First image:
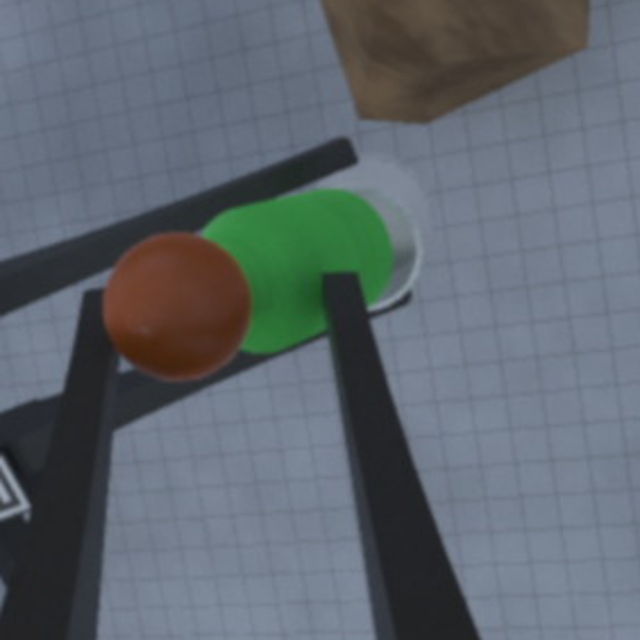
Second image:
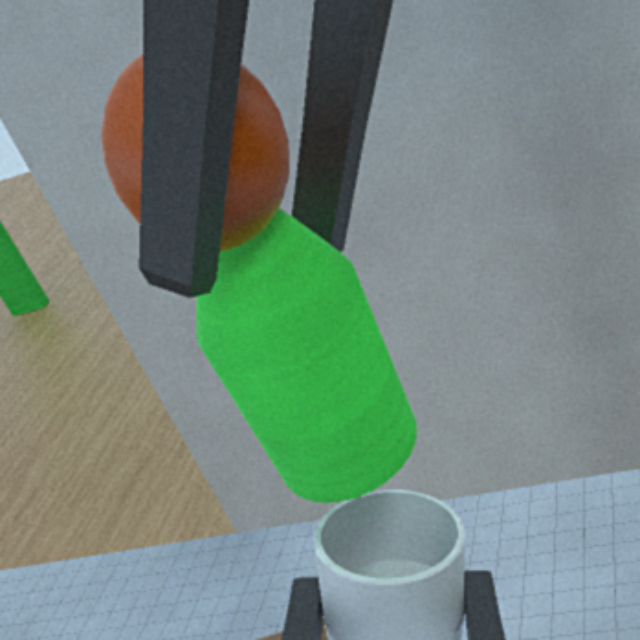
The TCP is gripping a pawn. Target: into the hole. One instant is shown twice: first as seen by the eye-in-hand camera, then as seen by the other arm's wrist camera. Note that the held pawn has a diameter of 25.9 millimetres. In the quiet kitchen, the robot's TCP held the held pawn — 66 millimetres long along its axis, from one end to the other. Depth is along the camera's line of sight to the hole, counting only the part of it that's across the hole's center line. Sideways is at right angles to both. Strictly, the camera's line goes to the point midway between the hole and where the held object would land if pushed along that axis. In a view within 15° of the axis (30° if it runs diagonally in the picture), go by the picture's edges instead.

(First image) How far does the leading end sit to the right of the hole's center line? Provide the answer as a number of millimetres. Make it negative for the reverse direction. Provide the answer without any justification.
-3.7

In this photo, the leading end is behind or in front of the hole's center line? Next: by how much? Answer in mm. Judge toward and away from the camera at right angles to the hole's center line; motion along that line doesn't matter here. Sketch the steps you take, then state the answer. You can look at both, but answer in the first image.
The first image: leading end at (332, 253), hole at (354, 250)
The second image: leading end at (348, 447), hole at (389, 532)
Let g be the gap along the axis, d the offset away from the first image's camera, and s the offset to the right in the first image
s ≈ -3.7 mm
In the first image it looks 2.1 mm out along the axis: 0.38 g + 0.93 d + 0.02 s = 2.1
In the second image it looks 15.4 mm out along the axis: 0.79 g - 0.45 d + 0.42 s = 15.4
Solving: g = 18.5 mm, d = -5.2 mm
=> 5.2 mm in front

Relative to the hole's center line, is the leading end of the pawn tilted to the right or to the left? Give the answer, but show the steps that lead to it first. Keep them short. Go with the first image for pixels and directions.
Leading end at (332, 253)
50 mm back along its center line: (193, 301)
If it were straight, that would be at (278, 365)
The difference has a component of 104.5 px to the left
At about 6.31 px/mm, that's 104.5 / 6.31 = 16.6 mm
Its tail end leans asin(16.6 / 50) = 19° that way, so its leading end points to the right
=> Right

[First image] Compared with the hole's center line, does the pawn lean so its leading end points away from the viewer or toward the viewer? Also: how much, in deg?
3° away
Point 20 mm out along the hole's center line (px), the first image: (338, 285)
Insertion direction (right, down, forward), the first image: [0.25, -0.43, 0.87]
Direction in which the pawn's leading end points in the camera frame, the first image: [0.52, -0.23, 0.82]
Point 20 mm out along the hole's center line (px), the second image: (383, 443)
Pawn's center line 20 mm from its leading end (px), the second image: (304, 361)
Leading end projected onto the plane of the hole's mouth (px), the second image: (356, 530)
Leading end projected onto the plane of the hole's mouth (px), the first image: (347, 222)

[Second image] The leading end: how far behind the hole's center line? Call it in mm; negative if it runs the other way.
1.4

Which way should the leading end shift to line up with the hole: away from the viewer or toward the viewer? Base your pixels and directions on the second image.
Toward

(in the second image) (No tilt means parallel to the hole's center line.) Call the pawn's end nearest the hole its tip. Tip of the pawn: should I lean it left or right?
Left.

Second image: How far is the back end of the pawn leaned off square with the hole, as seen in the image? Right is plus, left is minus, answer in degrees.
-16°

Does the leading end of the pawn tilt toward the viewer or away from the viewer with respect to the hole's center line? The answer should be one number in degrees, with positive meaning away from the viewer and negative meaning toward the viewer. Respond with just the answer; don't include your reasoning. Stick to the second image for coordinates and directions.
11
